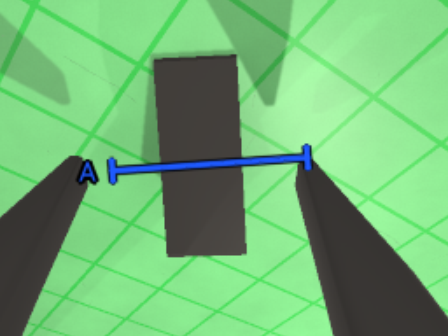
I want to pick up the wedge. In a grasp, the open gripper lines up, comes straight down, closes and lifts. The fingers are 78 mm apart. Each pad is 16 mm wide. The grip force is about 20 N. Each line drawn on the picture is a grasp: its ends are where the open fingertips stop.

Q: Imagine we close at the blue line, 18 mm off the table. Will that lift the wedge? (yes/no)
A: yes
